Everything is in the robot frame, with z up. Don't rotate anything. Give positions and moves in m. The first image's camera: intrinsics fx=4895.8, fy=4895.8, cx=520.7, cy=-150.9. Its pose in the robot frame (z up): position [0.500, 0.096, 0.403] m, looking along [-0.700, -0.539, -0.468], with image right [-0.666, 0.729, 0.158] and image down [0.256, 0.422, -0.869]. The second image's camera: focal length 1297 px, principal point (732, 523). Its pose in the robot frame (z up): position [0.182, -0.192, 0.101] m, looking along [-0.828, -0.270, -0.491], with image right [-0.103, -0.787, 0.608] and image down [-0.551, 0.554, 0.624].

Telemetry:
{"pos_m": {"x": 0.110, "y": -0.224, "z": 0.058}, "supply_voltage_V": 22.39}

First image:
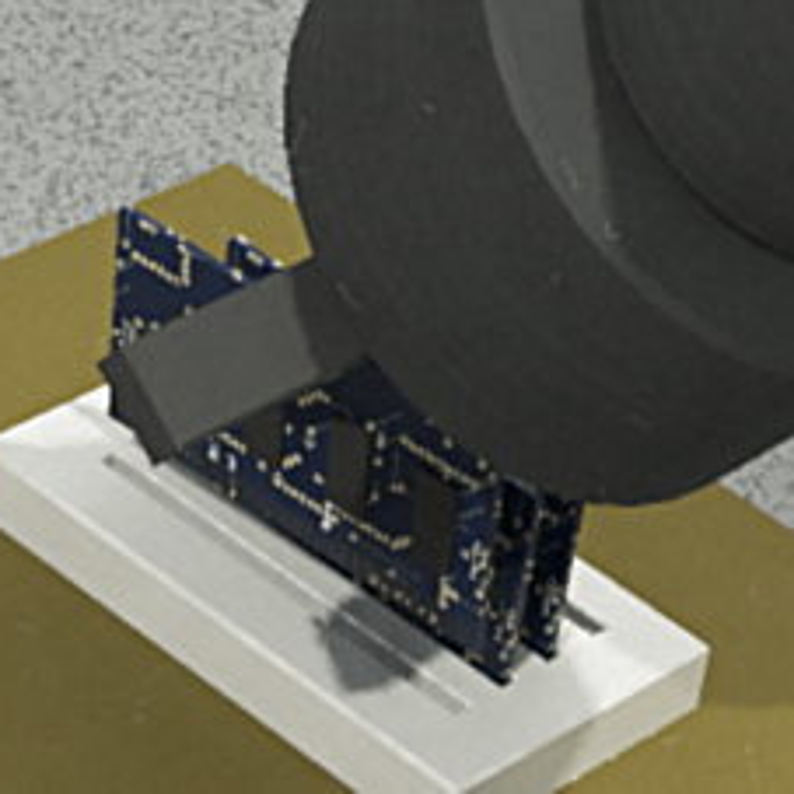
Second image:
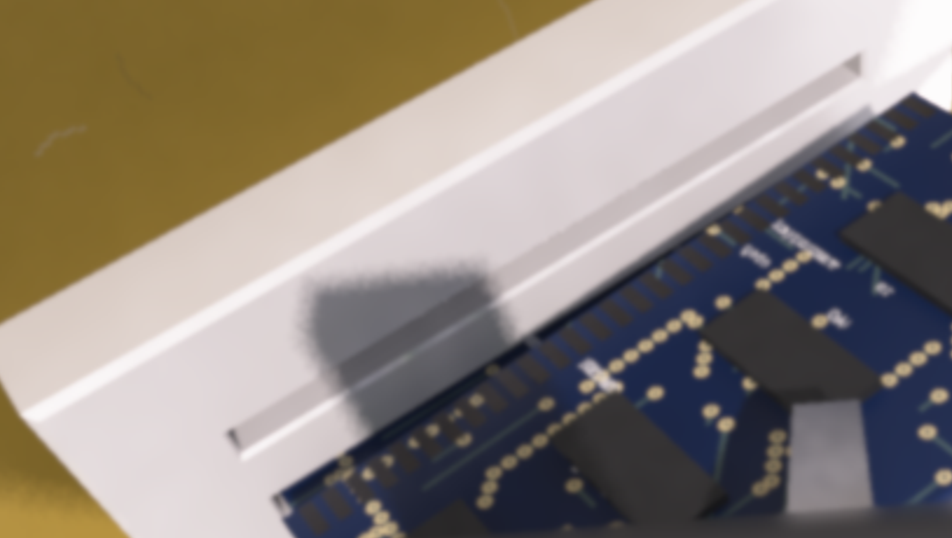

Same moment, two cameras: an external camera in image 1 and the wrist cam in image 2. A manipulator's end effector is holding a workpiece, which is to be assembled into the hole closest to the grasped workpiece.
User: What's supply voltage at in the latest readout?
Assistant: 22.39 V
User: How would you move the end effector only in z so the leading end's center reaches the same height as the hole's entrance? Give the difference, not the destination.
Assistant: {"x": 0.000, "y": 0.000, "z": -0.009}
